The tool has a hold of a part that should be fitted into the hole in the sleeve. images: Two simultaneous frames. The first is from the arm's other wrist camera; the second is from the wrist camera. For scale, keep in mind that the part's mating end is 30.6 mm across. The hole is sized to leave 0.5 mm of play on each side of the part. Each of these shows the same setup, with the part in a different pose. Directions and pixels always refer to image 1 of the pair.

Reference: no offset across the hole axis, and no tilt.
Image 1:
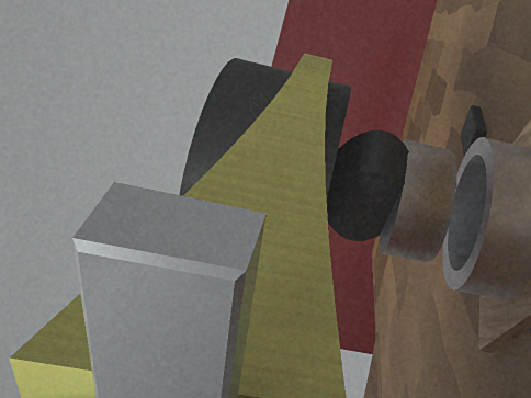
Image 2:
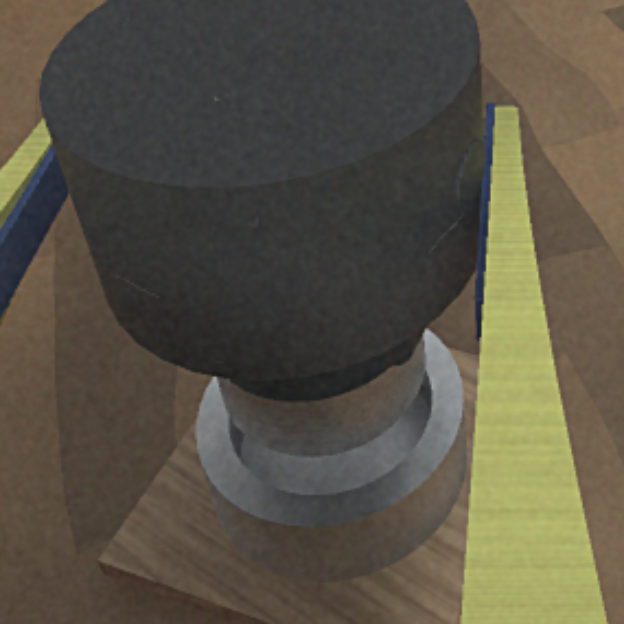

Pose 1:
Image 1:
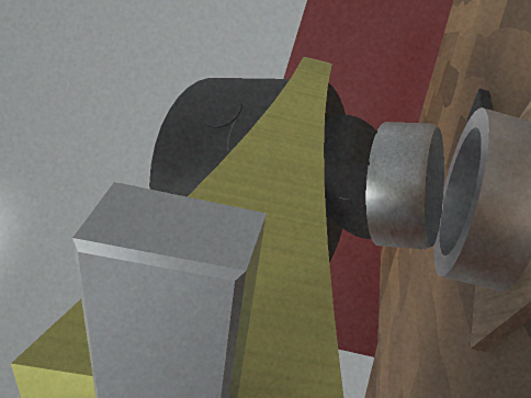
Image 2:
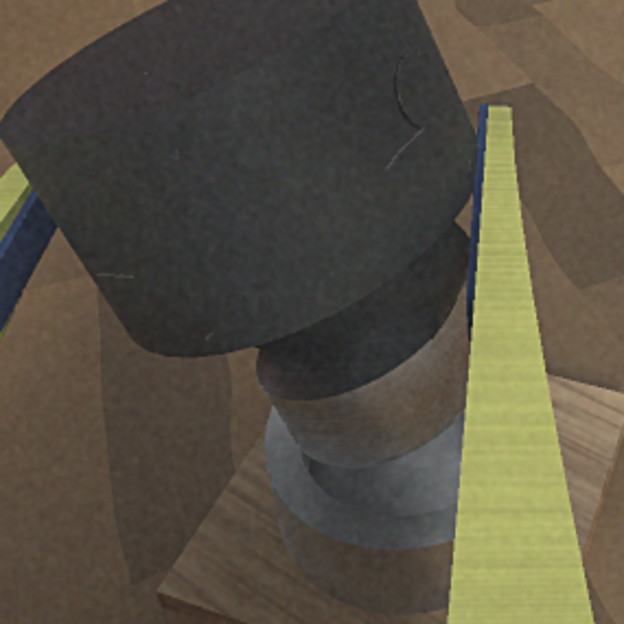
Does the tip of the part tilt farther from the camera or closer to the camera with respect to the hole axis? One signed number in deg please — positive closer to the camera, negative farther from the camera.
18

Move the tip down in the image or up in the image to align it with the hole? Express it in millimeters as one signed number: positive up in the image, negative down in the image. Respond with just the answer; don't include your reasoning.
0

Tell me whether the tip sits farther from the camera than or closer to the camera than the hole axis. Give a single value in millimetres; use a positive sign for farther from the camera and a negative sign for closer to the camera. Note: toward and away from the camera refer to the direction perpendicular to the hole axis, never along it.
2
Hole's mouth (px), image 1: (458, 190)

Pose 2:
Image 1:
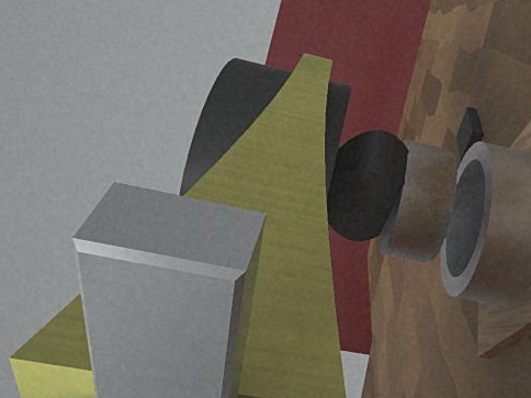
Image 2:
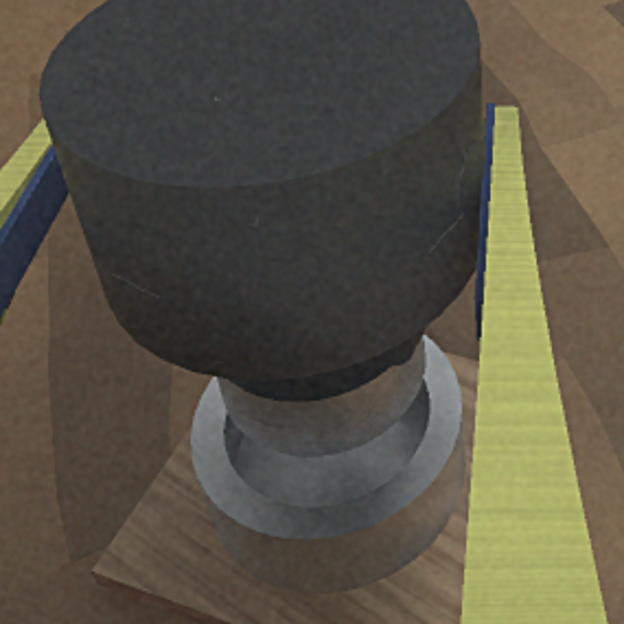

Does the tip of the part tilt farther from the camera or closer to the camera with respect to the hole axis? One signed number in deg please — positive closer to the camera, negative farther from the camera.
1

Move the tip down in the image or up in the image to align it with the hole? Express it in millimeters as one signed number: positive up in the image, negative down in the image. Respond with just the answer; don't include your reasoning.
-2

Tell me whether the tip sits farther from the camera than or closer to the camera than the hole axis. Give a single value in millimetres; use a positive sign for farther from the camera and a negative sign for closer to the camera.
2
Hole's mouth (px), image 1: (463, 216)

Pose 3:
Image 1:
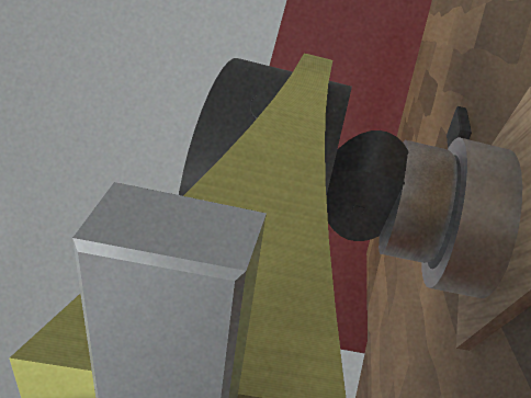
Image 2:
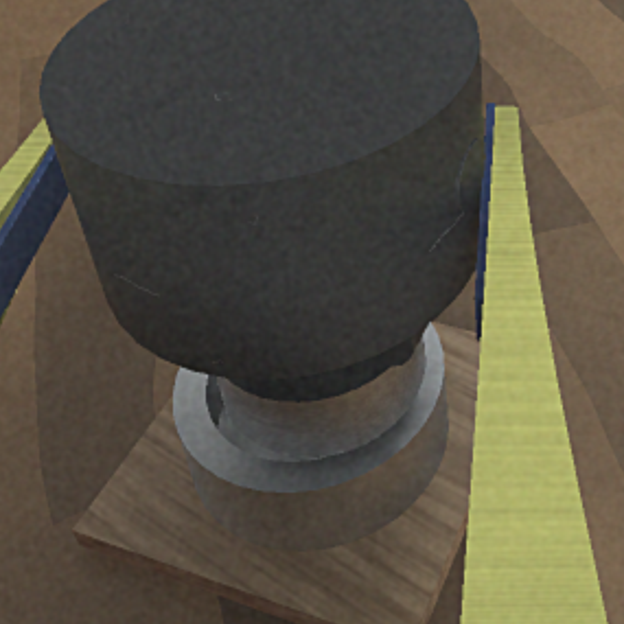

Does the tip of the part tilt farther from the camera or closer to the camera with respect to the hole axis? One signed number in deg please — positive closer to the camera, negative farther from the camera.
0

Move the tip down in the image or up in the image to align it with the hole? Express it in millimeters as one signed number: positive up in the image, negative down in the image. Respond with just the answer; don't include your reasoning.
-1

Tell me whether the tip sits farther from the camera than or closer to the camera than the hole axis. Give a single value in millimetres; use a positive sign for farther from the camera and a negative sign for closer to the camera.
-3
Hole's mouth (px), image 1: (442, 210)
